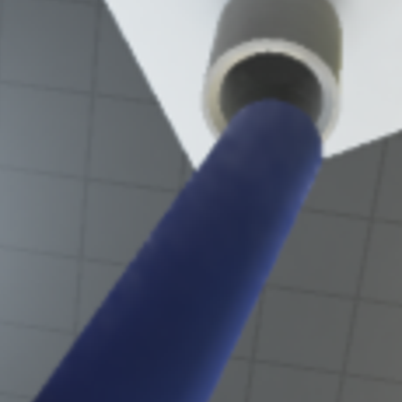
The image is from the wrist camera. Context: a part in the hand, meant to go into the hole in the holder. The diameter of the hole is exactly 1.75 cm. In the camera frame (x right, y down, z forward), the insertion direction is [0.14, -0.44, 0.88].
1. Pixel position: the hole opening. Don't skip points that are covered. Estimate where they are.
[270, 103]
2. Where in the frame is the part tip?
[273, 147]
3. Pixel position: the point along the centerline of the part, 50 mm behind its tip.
[193, 284]
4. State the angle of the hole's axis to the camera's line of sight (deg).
26 degrees
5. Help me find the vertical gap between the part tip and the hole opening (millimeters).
16 mm
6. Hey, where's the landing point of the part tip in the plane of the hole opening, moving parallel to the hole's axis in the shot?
[278, 103]
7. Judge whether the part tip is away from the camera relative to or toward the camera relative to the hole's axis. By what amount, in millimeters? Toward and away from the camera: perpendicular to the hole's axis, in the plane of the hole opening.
0 mm
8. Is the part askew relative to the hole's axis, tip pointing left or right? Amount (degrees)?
right, 9 degrees
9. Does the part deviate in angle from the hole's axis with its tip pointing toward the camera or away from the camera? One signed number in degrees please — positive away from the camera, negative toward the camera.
7
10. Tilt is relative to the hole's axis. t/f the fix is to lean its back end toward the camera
false
